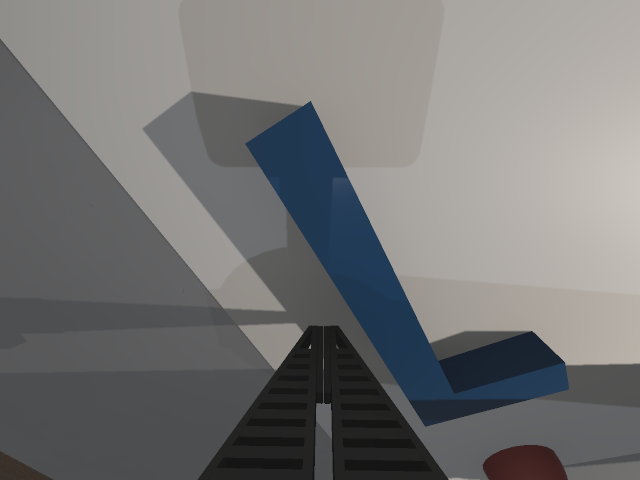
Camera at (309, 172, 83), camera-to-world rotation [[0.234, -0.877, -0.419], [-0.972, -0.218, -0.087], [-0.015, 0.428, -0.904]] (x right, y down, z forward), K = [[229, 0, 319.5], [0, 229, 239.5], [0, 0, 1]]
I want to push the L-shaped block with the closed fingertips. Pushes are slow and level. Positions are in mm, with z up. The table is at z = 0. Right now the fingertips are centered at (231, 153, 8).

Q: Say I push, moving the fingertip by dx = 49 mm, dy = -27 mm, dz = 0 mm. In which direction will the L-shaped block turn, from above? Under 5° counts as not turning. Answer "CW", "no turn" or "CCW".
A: CW
